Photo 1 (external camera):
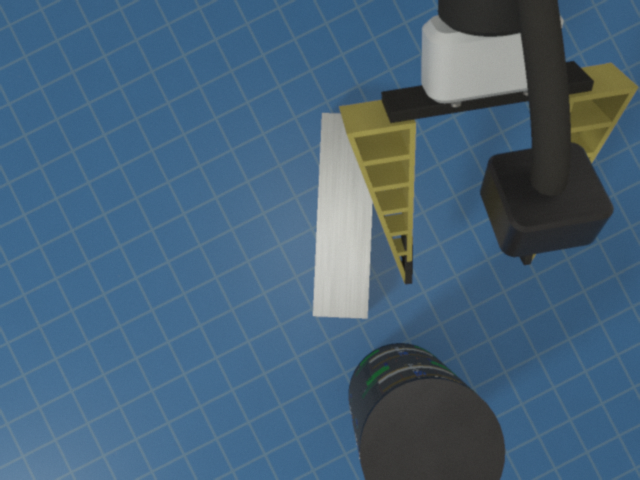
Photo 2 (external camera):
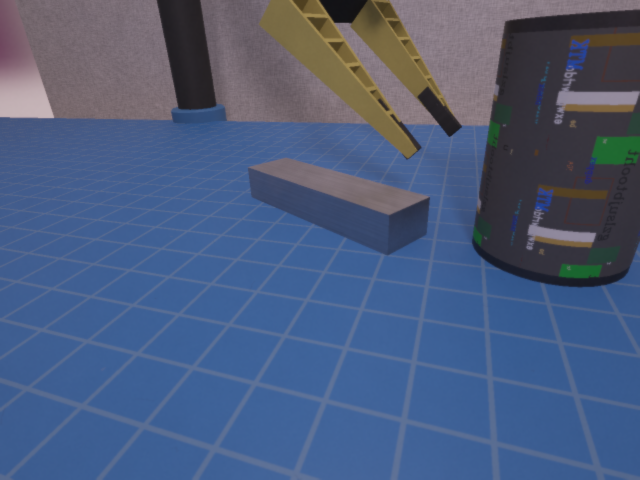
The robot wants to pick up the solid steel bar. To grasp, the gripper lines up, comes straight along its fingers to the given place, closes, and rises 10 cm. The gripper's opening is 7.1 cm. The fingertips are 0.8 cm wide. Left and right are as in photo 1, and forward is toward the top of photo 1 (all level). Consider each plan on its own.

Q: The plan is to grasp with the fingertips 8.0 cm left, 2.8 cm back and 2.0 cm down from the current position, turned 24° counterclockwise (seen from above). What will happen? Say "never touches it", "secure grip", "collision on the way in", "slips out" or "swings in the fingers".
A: slips out

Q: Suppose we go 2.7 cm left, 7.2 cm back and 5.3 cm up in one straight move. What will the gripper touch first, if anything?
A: The can

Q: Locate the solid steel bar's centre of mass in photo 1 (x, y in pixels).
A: (343, 216)

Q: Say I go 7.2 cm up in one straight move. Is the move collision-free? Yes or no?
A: Yes

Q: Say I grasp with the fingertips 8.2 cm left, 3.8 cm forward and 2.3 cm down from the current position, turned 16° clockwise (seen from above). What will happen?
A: It's held firmly, and lifts cleanly.

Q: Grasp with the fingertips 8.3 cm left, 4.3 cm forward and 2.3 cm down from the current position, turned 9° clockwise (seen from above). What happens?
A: It's held firmly, and lifts cleanly.

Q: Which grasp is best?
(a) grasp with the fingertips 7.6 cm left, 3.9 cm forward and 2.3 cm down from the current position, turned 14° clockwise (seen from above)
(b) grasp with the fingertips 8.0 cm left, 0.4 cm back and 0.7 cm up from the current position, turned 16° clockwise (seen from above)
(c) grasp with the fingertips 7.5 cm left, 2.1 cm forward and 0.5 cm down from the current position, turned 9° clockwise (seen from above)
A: (a)

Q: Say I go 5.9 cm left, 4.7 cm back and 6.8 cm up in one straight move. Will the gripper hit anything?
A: No.

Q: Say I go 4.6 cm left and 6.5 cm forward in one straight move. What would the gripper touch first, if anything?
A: Nothing
